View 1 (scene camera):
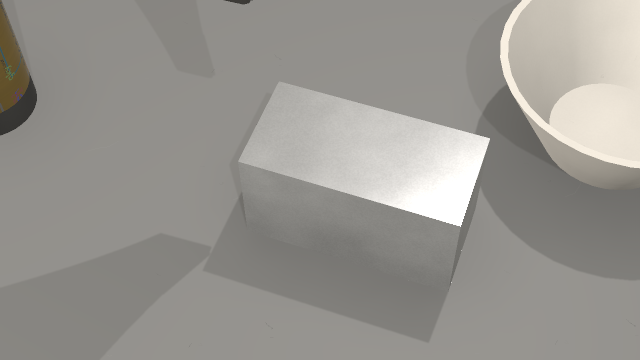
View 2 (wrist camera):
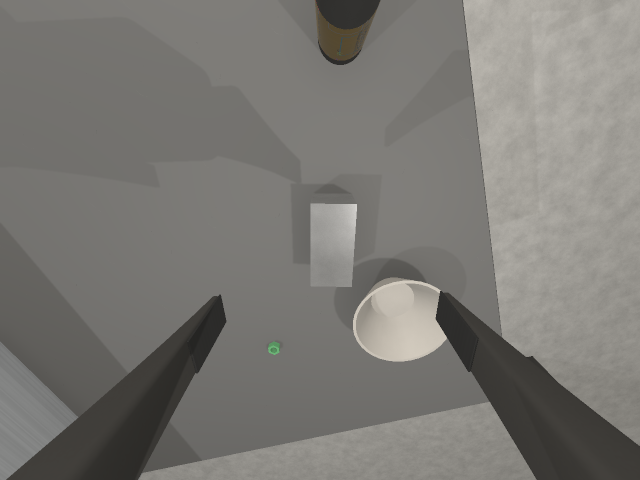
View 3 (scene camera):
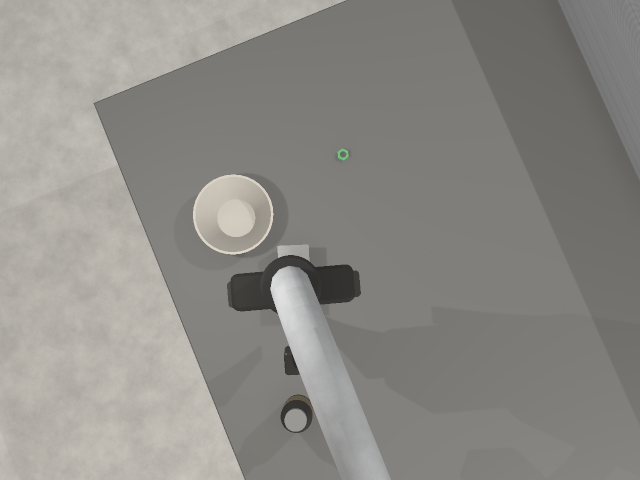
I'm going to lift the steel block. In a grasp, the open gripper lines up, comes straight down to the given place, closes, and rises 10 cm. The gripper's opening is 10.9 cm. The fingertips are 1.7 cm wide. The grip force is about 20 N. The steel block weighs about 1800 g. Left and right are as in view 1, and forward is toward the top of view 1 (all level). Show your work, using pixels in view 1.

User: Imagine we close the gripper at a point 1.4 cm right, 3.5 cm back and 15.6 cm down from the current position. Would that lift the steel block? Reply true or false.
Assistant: Open fingertips: (294, 357) and (373, 140)
Their height above the table: 3.3 cm
Way in: a finger hits the steel block at (393, 116).
Answer: false
